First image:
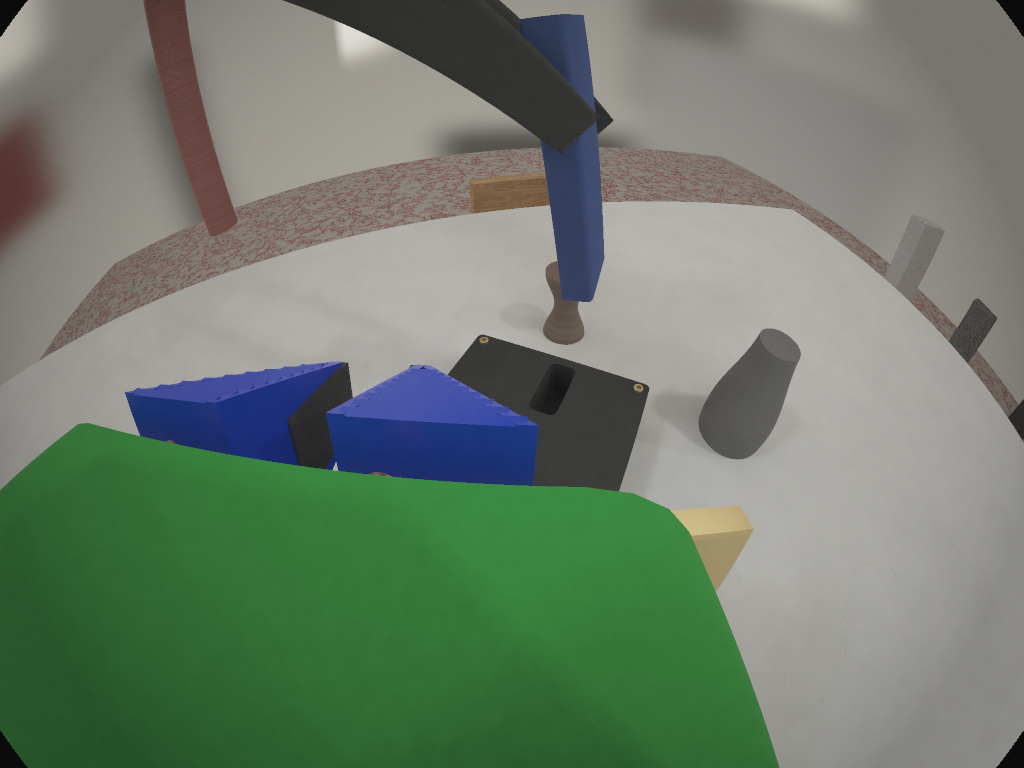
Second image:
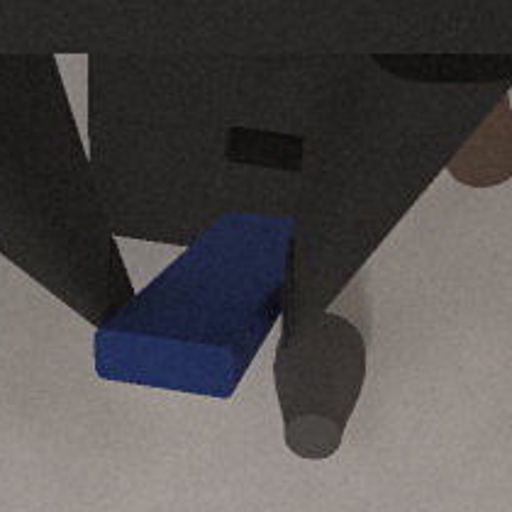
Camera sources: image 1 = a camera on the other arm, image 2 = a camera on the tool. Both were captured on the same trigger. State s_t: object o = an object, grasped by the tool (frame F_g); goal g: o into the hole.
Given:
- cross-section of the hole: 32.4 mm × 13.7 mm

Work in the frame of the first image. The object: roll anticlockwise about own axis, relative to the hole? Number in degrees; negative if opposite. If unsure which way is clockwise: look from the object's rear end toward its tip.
5
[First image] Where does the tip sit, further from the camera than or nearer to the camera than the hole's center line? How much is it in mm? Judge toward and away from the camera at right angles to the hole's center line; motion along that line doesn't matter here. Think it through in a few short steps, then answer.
The first image: tip at (584, 275), hole at (553, 387)
The second image: tip at (270, 234), hole at (268, 149)
Let g be the gap along the axis, d the offset away from the first image's camera, and s the offset to the right in the first image
s ≈ 8.1 mm
In the first image it looks 43.9 mm out along the axis: 0.67 g + 0.74 d - 0.02 s = 43.9
In the second image it looks 8.7 mm across the axis (right is positive): 0.9 d + 0.44 s = 8.7
Solving: g = 59.5 mm, d = 5.7 mm
=> 5.7 mm further
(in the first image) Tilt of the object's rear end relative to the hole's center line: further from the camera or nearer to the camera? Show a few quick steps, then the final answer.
If it were straight, the object would be seen about 59° from end-on
It's seen about 53° from end-on
Its rear end leans 59 - 53 = 6° nearer to the camera, so its tip points further from the camera
=> Nearer
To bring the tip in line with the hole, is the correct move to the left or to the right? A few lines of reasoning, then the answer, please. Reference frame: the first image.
Tip at (584, 275), hole at (553, 387)
Gap along the axis ≈ 59.2 mm
Pushed straight in, it lands at (570, 381)
Its miss has a component of 16.7 px to the right
Scale that way ≈ 2.07 px/mm
Offset = 16.7 / 2.07 = 8.1 mm
=> Left
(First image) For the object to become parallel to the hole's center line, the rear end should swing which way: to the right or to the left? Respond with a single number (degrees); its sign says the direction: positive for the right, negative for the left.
8
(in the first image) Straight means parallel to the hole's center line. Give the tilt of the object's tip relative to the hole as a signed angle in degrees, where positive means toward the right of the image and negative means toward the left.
+8°
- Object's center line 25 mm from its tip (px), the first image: (580, 219)
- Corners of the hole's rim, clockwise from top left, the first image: (551, 362), (577, 369), (554, 416), (526, 407)
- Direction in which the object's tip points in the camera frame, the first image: [0.18, 0.60, 0.78]
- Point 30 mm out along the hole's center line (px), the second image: (259, 178)
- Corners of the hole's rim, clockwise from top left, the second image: (227, 125), (315, 137), (309, 174), (223, 161)
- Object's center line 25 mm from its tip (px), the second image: (249, 259)
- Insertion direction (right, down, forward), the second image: [0.13, -0.55, 0.82]
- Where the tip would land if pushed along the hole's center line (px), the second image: (286, 169)
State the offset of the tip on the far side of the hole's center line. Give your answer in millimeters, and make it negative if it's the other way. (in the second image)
5.1
